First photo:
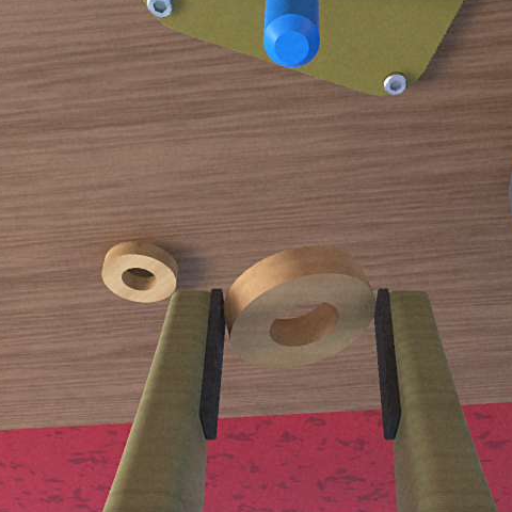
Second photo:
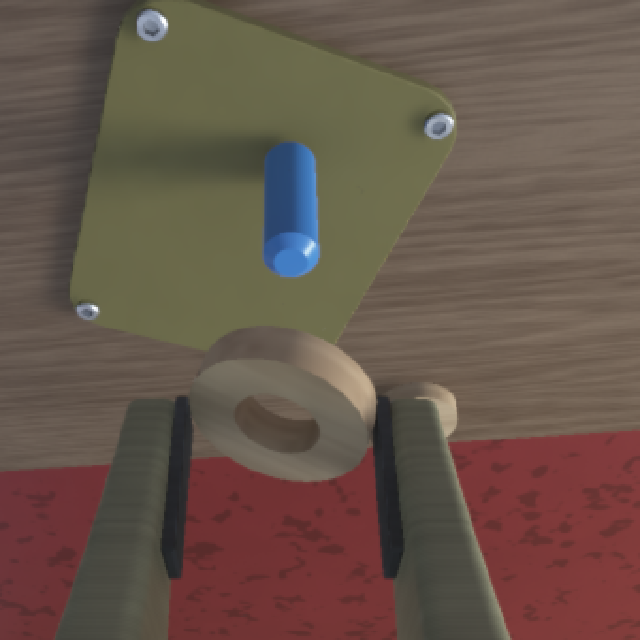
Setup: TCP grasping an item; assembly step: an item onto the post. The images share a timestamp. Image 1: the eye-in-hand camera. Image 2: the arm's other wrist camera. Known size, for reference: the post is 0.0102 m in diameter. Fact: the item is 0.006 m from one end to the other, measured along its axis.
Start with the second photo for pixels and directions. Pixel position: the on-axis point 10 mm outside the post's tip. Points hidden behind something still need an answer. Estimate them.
x=291, y=302
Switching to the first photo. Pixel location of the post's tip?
x=291, y=47
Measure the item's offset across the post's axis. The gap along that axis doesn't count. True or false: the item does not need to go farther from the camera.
True
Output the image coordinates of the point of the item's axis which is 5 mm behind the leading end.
x=303, y=321
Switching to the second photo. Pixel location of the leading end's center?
x=288, y=391
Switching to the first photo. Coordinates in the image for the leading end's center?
x=294, y=296
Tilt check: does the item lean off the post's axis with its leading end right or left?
Left
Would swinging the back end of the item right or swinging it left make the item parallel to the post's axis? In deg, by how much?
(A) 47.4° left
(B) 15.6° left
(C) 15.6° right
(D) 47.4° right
B
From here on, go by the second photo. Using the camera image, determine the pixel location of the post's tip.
x=290, y=262
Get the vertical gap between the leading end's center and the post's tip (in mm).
44 mm
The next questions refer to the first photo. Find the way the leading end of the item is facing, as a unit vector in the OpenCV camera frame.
[-0.27, -0.79, 0.55]
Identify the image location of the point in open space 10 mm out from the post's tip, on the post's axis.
x=291, y=80
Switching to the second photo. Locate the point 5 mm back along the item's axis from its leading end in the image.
x=278, y=420
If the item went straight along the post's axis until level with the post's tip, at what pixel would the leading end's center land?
x=287, y=183
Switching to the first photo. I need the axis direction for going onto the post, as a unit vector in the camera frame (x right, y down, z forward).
[0.00, -0.81, 0.59]
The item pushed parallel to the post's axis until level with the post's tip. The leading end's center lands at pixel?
x=295, y=126
